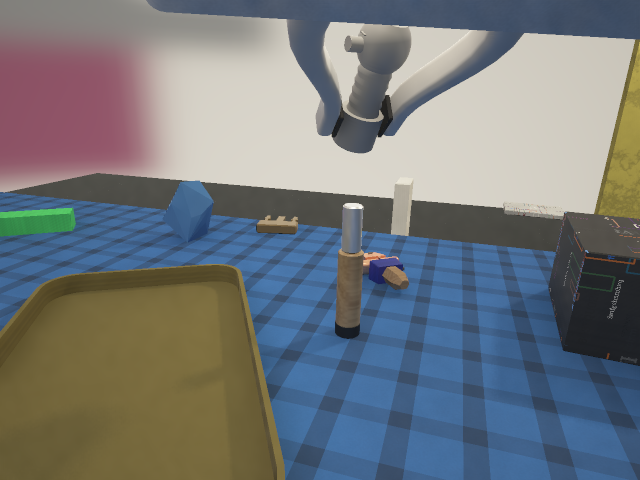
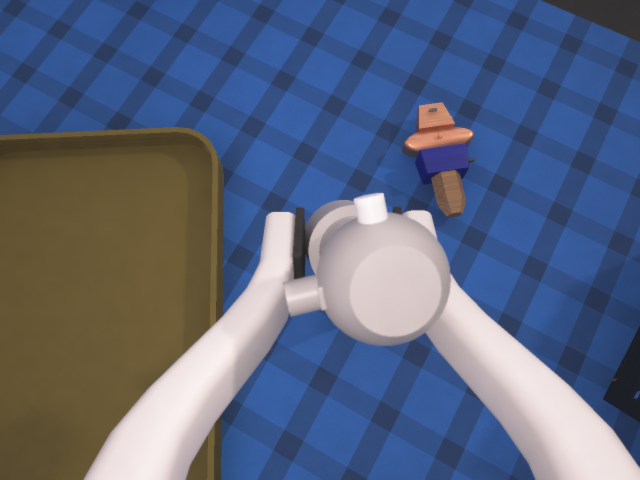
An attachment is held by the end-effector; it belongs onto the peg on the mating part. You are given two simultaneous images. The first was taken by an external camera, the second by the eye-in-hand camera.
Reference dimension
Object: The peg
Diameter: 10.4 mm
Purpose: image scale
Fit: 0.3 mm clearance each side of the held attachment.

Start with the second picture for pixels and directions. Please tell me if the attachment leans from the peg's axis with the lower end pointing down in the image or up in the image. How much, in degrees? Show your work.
Lower end at (342, 239)
50 mm back along its center line: (388, 283)
If it were straight, that would be at (348, 150)
The difference has a component of 123.3 px down in the image
At about 5.81 px/mm, that's 123.3 / 5.81 = 21.2 mm
Its rear end leans asin(21.2 / 50) = 25° that way, so its lower end points up in the image
=> up, 25 deg

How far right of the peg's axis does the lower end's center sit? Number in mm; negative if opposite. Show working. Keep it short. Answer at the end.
Lower end at (342, 239), peg at (346, 268)
Gap along the axis ≈ 31.1 mm
Pushed straight on, it lands at (340, 269)
Its miss has a component of 5.9 px left
Scale that way ≈ 3.24 px/mm
Offset = 5.9 / 3.24 = 1.8 mm
=> -1.8

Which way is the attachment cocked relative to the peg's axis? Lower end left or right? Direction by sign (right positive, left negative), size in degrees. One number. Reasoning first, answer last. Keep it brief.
Lower end at (342, 239)
50 mm back along its center line: (388, 283)
If it were straight, that would be at (348, 150)
The difference has a component of 38.2 px right
At about 6.16 px/mm, that's 38.2 / 6.16 = 6.2 mm
Its rear end leans asin(6.2 / 50) = 7° that way, so its lower end points left
=> -7

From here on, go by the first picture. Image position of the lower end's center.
(352, 142)

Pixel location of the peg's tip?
(353, 204)

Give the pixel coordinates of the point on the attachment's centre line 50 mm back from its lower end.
(386, 34)

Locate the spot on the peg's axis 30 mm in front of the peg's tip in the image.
(356, 144)

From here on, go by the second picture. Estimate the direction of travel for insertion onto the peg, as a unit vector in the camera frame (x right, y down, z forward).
[0.01, 0.28, 0.96]

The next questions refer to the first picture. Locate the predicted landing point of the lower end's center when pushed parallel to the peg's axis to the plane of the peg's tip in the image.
(349, 205)

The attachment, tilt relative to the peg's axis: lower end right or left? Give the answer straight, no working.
left

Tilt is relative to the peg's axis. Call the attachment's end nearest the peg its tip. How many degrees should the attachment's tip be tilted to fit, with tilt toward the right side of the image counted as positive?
14°
